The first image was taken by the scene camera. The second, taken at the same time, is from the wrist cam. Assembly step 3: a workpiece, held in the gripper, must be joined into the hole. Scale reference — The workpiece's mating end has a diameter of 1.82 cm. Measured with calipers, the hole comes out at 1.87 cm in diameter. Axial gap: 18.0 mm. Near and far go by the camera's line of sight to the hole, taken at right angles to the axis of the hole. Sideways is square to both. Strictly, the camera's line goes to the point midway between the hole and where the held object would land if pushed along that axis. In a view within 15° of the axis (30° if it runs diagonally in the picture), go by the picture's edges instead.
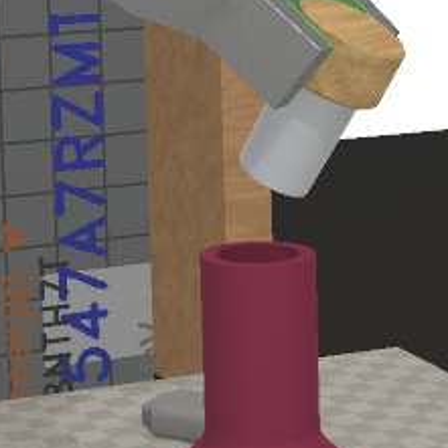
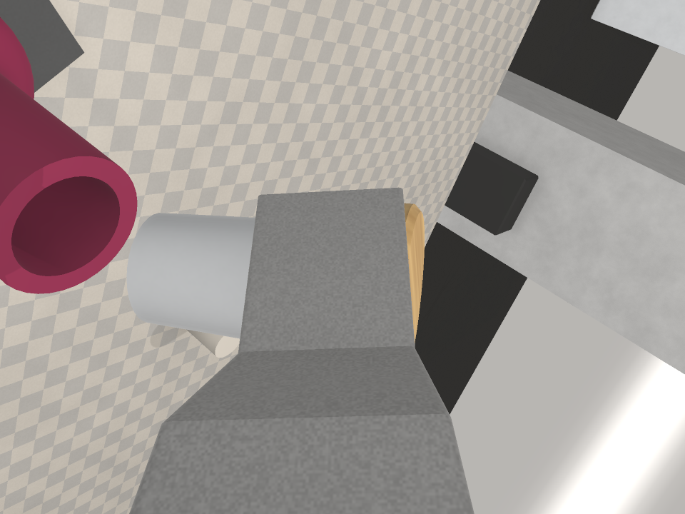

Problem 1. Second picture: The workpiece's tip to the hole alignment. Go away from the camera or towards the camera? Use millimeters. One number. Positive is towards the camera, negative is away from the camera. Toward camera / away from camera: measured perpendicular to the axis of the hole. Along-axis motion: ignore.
1
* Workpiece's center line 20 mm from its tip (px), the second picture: (282, 281)
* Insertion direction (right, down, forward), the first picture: [0.03, 1.00, 0.07]
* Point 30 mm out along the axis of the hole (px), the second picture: (186, 333)
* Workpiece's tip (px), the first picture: (273, 174)
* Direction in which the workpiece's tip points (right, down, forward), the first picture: [-0.42, 0.86, 0.29]
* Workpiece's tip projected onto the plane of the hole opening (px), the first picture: (275, 255)
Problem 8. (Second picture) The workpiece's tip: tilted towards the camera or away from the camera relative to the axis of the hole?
Towards
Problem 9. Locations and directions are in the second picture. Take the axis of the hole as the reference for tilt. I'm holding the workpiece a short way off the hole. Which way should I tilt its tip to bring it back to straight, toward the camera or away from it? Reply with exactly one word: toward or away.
away
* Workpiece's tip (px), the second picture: (157, 267)
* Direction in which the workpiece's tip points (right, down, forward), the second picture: [-0.97, -0.10, 0.22]
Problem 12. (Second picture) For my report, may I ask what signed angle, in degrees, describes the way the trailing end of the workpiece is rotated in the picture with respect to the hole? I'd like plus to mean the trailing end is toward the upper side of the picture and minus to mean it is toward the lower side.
+30°
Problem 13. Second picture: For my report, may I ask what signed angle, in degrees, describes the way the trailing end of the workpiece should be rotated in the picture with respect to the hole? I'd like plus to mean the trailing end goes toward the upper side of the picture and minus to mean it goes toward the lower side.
-30°
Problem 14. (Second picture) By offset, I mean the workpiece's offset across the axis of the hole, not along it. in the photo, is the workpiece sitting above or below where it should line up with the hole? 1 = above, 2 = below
1
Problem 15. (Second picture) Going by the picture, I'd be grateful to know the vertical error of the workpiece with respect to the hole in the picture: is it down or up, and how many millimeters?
Up, 4 mm
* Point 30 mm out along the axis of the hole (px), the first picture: (254, 119)
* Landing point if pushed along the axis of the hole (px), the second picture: (90, 210)
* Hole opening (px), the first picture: (257, 253)
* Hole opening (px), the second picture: (69, 227)
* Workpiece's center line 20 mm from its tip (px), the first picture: (314, 98)
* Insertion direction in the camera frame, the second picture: [-0.74, -0.52, 0.42]
